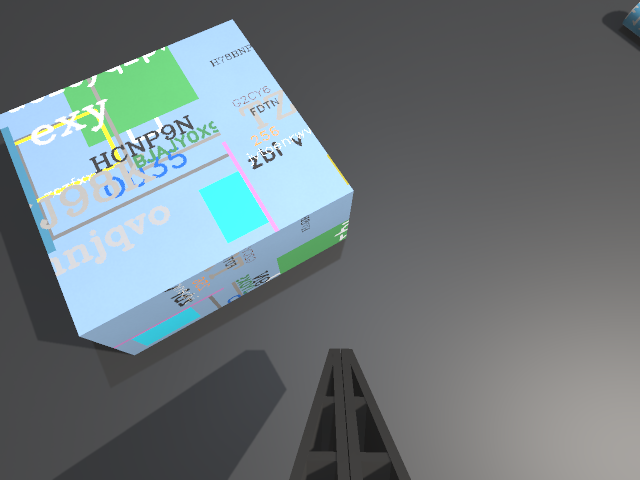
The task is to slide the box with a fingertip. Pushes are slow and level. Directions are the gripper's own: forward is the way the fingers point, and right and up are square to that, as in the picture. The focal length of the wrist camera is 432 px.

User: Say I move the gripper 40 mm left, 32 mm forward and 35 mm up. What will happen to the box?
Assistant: It slides along with almost no turn.

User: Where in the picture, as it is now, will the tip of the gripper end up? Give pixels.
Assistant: (217, 219)

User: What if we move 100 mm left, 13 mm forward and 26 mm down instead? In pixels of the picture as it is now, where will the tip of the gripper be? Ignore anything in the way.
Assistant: (36, 409)

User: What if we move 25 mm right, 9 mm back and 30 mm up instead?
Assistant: (448, 290)
